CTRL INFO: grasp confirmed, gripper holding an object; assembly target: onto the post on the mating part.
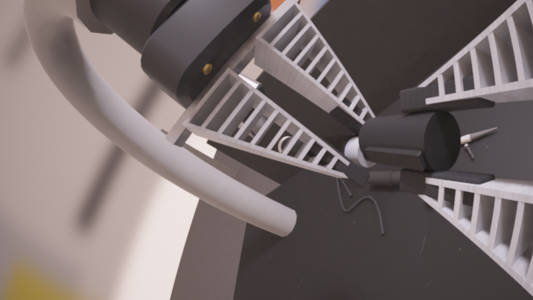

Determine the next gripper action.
Swing the object's rear end 5 degrees away from the camera, pivoting on its leading end. Move the object 6.6 mm down in the image and 2.1 mm away from the camera. Then slide it straight on.

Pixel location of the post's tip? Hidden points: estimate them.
(377, 153)

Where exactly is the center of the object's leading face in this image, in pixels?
(376, 139)

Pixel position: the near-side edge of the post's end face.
(374, 153)

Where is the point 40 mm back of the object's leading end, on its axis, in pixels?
(443, 141)

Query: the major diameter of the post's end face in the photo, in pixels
10 px

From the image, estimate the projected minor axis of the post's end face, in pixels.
8 px

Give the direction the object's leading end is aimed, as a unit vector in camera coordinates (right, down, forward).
[-0.26, -0.01, 0.97]

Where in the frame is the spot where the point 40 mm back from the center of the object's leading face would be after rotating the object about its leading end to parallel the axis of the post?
(449, 139)

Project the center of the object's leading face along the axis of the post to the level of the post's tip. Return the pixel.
(375, 139)

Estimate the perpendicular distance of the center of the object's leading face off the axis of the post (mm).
6.9 mm
